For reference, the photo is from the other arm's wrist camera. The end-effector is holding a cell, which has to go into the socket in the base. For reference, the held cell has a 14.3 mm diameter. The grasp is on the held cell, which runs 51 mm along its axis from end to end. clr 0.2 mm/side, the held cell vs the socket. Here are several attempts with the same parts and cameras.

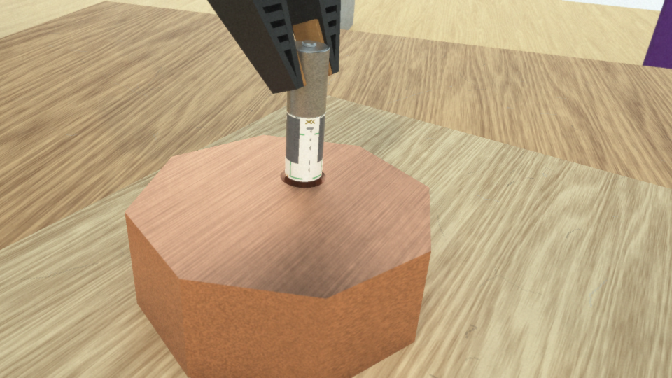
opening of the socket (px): [303, 176]
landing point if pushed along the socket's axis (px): [303, 176]
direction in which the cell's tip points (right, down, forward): [-0.07, 0.87, 0.50]

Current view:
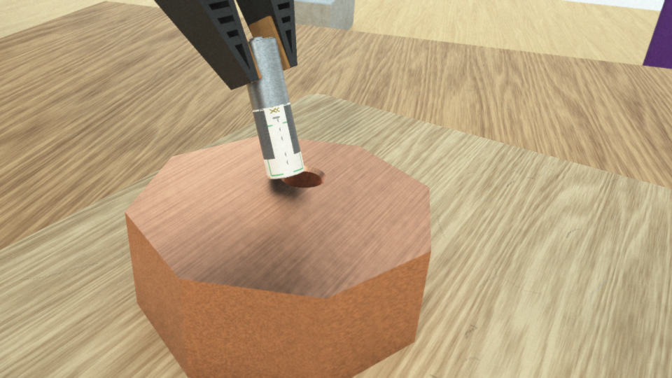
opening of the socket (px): [303, 176]
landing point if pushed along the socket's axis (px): [286, 180]
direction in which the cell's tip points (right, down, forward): [0.20, 0.96, 0.21]

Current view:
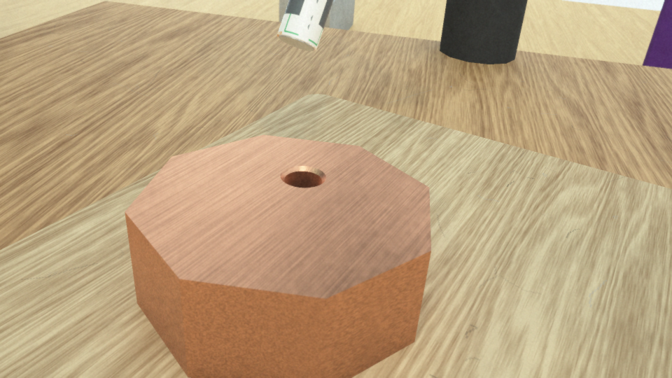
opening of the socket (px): [303, 176]
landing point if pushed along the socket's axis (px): [292, 175]
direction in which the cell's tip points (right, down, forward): [-0.33, 0.94, 0.01]

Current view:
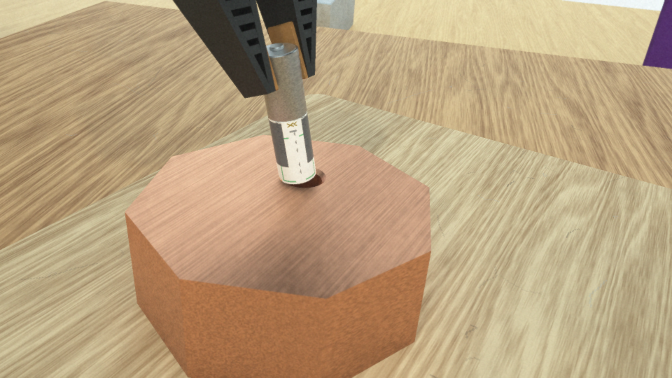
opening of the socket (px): [303, 176]
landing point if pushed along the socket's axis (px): [297, 177]
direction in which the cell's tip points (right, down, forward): [0.10, 0.84, 0.54]

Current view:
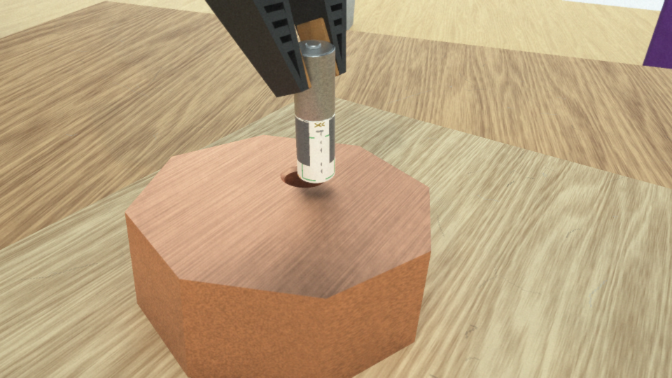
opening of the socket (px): [303, 176]
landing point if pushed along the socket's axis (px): [315, 182]
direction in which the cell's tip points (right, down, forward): [0.00, 0.81, 0.59]

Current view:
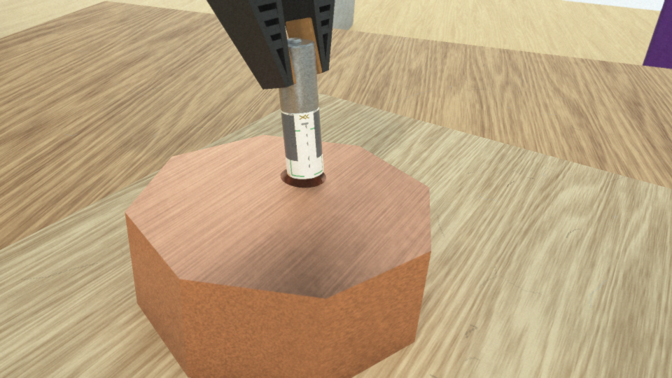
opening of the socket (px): [303, 176]
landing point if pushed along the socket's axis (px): [305, 174]
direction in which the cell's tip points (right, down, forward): [0.05, 0.90, 0.44]

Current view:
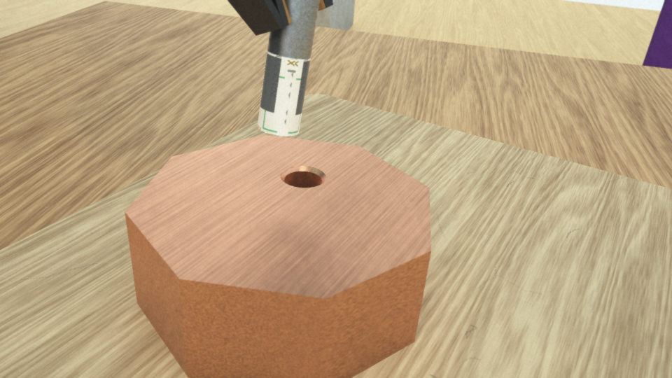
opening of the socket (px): [303, 176]
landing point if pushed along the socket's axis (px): [276, 193]
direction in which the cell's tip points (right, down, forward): [-0.18, 0.91, 0.37]

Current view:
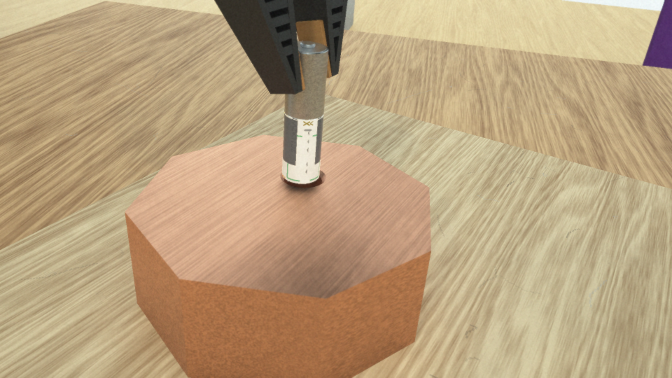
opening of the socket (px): [303, 176]
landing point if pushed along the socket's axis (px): [300, 179]
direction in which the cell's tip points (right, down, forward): [-0.08, 0.86, 0.50]
